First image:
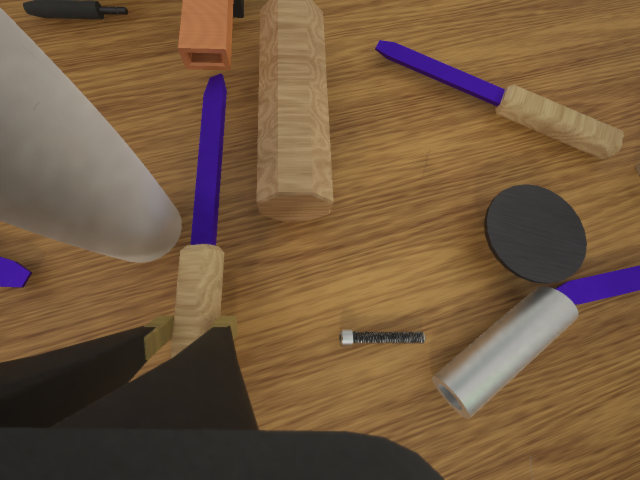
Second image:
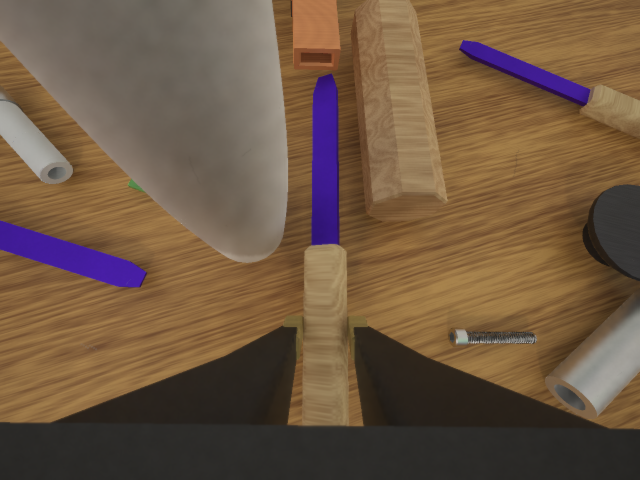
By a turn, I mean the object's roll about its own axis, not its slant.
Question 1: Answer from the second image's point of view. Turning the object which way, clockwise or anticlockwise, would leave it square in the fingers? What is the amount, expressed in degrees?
23 degrees clockwise

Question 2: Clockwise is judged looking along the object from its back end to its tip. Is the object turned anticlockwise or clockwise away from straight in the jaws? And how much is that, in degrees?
23 degrees anticlockwise

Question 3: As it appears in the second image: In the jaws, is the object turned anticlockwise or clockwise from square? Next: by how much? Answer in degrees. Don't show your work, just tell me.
23 degrees anticlockwise
